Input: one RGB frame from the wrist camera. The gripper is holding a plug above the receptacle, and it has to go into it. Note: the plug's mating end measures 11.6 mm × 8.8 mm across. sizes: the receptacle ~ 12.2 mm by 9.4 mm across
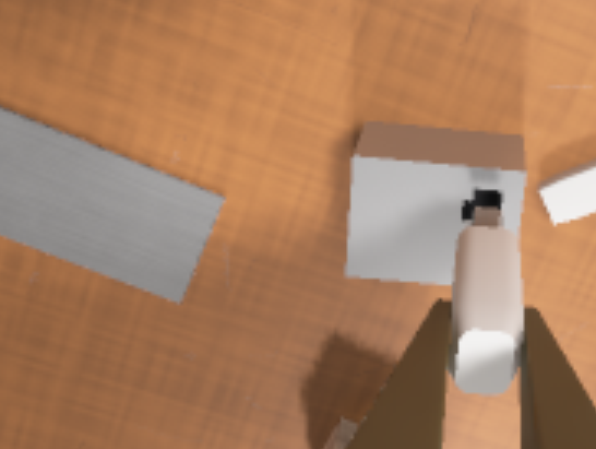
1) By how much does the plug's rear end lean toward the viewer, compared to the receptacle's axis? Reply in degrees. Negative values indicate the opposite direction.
0
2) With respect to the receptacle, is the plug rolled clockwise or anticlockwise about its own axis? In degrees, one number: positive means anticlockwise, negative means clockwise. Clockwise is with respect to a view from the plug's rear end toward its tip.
0
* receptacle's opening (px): (485, 212)
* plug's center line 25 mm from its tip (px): (485, 287)
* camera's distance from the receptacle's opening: 21.8 cm
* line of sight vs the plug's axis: 28°
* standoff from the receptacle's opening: 8.8 mm
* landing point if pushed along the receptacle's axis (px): (486, 212)
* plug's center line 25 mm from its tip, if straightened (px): (485, 287)
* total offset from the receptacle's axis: 0.1 mm
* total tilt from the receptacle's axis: 0°
